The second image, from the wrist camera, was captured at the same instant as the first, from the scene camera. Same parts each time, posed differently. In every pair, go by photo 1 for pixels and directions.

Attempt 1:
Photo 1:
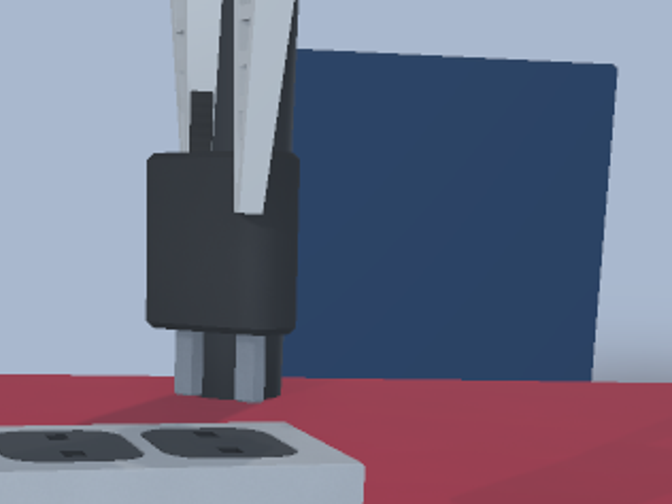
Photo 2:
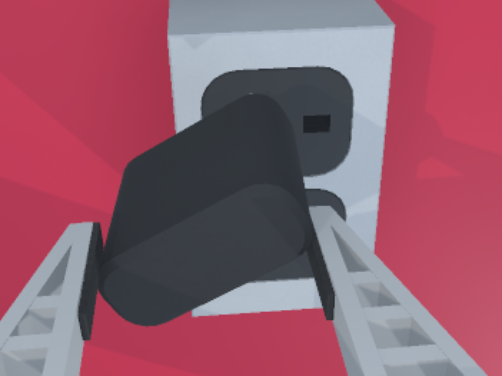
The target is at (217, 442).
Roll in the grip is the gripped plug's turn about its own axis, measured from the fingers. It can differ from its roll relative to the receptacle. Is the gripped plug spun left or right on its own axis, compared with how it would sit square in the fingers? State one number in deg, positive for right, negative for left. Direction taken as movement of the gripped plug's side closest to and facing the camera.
30
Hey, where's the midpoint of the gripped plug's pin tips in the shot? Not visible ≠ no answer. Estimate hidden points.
(218, 398)
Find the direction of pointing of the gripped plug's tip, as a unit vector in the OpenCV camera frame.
[-0.02, 0.98, 0.18]

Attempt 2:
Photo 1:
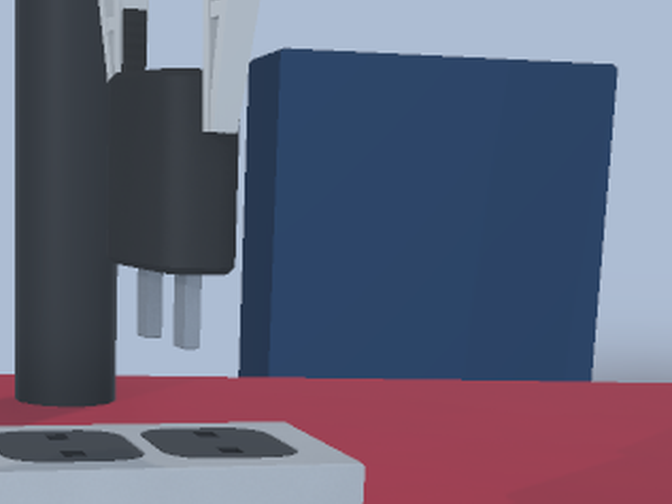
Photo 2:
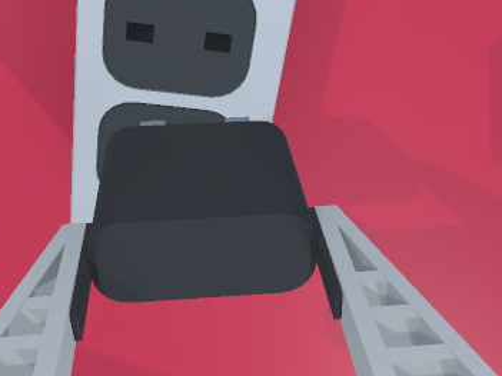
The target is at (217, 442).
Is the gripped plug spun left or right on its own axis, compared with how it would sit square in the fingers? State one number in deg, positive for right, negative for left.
-1
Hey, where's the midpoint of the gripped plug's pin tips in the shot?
(167, 342)
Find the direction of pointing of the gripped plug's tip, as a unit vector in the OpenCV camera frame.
[-0.04, 0.97, 0.23]

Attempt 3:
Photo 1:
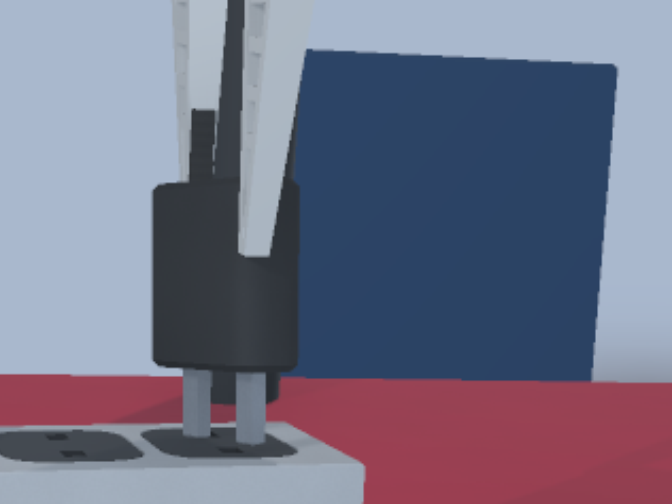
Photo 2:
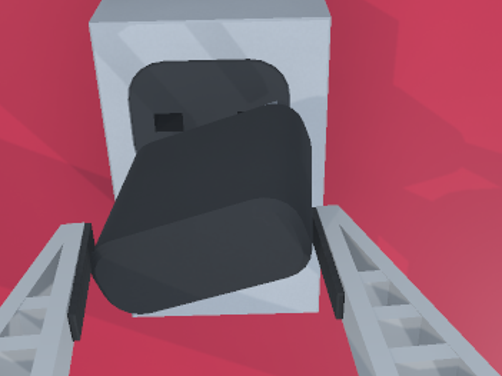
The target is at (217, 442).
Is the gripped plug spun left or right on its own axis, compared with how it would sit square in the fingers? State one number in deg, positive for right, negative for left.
20
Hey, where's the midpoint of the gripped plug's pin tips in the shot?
(223, 440)
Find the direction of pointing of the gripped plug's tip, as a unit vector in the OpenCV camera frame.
[-0.01, 0.99, 0.15]

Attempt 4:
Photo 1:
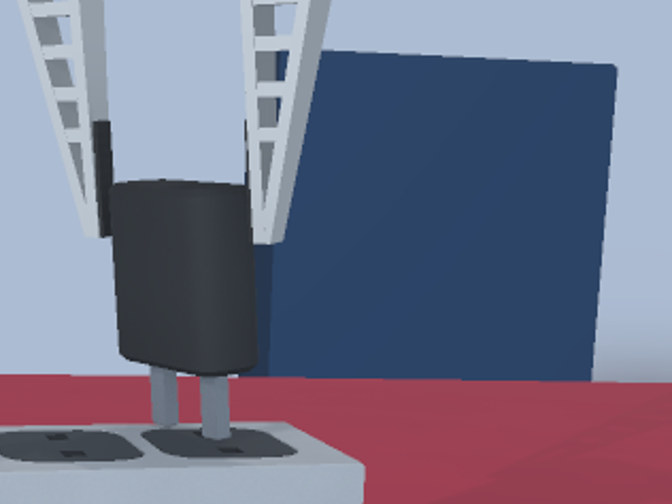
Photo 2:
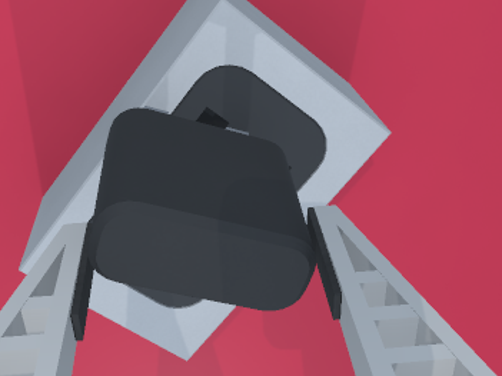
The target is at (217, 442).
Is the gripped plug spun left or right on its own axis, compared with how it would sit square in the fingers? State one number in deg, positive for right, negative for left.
-20
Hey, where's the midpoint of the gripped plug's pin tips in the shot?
(190, 430)
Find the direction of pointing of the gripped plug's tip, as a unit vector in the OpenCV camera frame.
[0.04, 0.96, 0.29]

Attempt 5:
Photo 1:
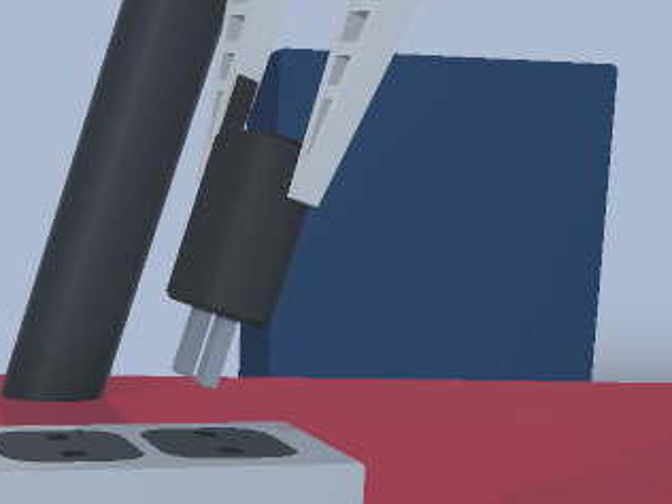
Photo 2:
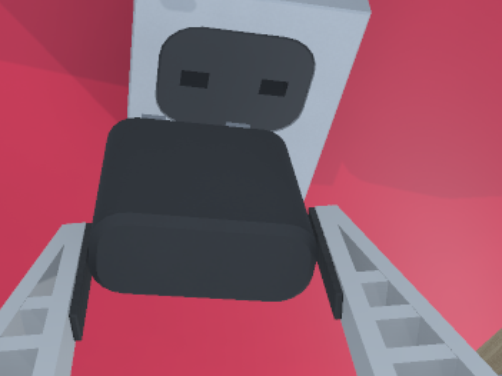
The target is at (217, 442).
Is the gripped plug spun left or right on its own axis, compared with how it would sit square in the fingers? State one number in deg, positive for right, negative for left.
-10
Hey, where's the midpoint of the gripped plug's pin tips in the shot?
(192, 380)
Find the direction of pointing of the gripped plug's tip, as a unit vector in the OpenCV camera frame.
[-0.31, 0.94, 0.13]
